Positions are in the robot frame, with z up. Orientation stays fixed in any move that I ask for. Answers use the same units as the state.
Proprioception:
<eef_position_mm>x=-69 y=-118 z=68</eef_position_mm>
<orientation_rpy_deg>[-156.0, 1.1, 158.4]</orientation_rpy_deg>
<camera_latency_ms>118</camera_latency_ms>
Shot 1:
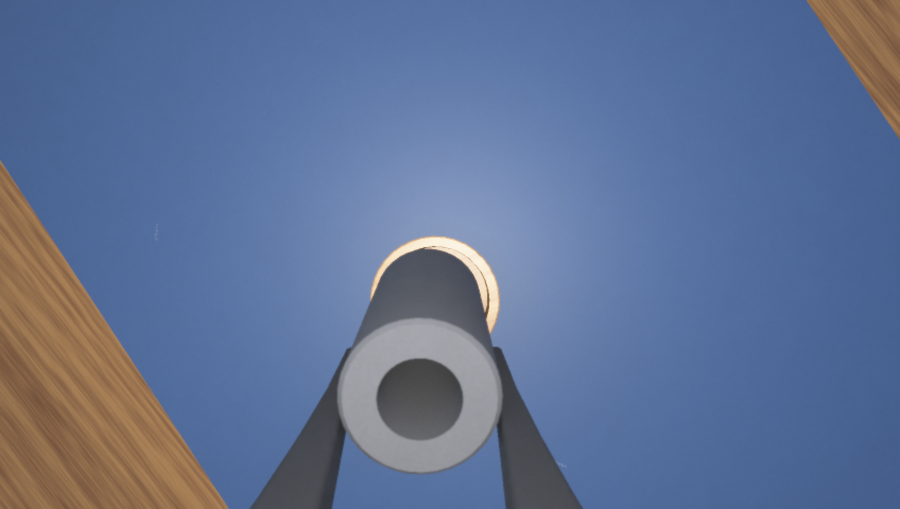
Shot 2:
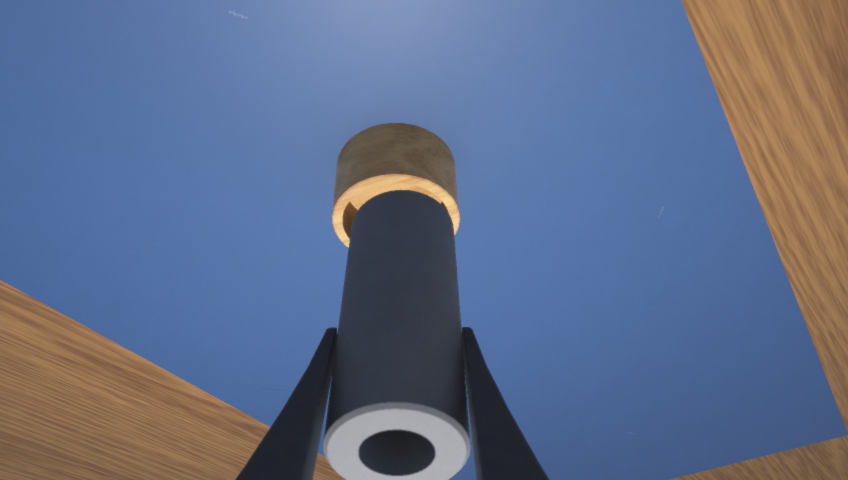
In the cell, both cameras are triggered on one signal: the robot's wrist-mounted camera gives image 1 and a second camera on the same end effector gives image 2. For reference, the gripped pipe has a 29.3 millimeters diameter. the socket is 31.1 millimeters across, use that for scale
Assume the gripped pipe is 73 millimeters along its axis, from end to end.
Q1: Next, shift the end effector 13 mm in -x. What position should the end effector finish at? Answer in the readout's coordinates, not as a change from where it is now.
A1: x=-82 y=-118 z=68
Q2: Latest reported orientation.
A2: [-156.0, 1.1, 158.4]
